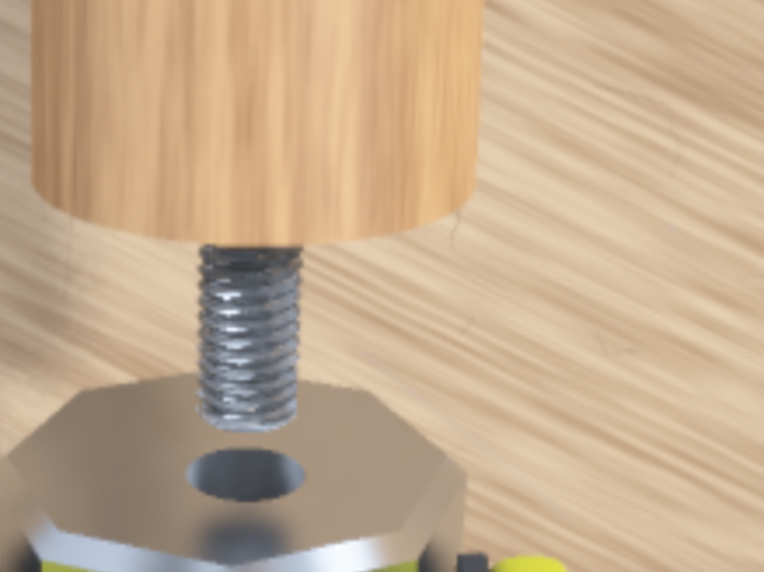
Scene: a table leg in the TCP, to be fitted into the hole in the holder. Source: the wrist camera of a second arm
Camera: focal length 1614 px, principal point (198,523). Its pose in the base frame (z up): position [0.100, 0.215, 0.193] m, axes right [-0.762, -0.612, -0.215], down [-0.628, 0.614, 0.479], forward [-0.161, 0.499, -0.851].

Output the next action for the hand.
It's lined up and straight, so slide it straight in.

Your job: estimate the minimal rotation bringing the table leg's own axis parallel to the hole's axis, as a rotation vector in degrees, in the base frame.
[0, 0, 0]

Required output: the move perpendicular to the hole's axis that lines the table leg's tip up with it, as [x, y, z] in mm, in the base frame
[0.0, 0.0, 0.0]

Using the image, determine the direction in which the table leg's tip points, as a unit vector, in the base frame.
[-0.62, 0.78, 0.01]

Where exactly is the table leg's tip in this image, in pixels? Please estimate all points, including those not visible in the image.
(246,412)

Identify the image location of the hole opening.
(246,473)

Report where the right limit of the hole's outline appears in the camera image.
(305,474)

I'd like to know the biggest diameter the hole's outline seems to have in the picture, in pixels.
118

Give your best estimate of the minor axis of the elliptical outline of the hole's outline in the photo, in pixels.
54

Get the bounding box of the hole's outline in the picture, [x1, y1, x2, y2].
[187, 447, 305, 501]

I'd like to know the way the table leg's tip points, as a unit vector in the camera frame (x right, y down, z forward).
[-0.01, 0.88, 0.48]

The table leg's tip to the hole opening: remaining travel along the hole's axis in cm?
0.5 cm

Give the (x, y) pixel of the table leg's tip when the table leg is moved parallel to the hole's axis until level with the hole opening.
(246,474)
